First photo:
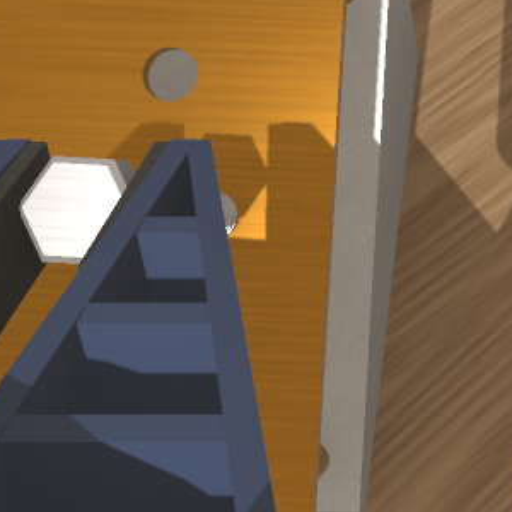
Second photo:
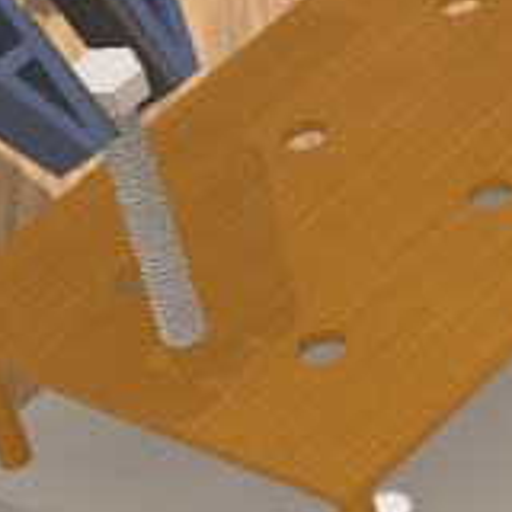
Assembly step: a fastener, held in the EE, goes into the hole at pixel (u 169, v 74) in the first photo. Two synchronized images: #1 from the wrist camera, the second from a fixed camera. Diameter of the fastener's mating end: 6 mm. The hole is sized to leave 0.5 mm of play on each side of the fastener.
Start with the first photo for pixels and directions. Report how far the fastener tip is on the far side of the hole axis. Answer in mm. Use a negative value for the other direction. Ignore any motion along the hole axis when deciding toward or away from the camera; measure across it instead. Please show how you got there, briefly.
The first photo: leading end at [214, 215], hole at [169, 74]
The second photo: leading end at [184, 334], hole at [321, 346]
Let g be the gap along the axis, d the offset away from the first photo's camera, and s the offset downward in the first photo
s ≈ 15.9 mm
In the first photo it looks -11.5 mm out along the axis: 0.33 g + 0.93 d - 0.14 s = -11.5
In the second photo it looks 6.3 mm out along the axis: 0.8 g + 0.29 d + 0.52 s = 6.3
Solving: g = 1.3 mm, d = -10.4 mm
So: -10.4
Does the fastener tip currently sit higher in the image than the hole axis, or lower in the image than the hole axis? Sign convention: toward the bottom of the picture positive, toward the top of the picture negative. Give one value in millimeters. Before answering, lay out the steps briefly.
Leading end at [214, 215], hole at [169, 74]
Gap along the axis ≈ 1.2 mm
Pushed straight in, it lands at [217, 215]
Its miss has a component of 126.8 px toward the bottom of the picture
Scale that way ≈ 7.99 px/mm
Offset = 126.8 / 7.99 = 15.9 mm
So: 15.9
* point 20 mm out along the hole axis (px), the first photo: [111, 50]
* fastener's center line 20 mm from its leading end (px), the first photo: [161, 213]
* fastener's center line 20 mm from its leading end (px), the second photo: [146, 213]
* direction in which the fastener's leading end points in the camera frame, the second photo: [0.24, 0.79, 0.57]
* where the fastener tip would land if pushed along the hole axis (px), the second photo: [187, 342]
